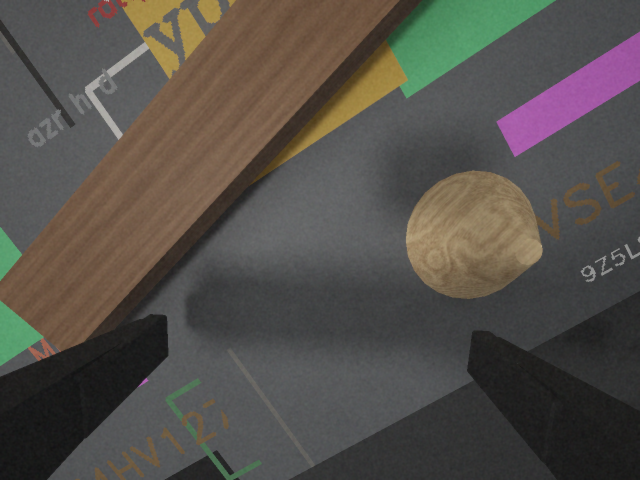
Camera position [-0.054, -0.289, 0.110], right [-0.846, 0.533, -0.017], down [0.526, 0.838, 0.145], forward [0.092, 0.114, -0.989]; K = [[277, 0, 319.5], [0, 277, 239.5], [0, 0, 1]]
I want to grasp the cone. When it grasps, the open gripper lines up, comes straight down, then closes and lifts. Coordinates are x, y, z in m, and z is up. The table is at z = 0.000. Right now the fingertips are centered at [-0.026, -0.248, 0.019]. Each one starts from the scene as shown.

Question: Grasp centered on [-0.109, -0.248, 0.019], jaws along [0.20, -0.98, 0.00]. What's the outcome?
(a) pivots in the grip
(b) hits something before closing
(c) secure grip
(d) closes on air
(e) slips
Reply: e

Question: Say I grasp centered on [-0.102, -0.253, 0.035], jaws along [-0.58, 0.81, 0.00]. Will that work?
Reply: No.

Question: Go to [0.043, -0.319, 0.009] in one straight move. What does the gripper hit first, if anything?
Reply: The bar

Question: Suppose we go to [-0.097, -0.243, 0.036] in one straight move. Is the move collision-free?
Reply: Yes.
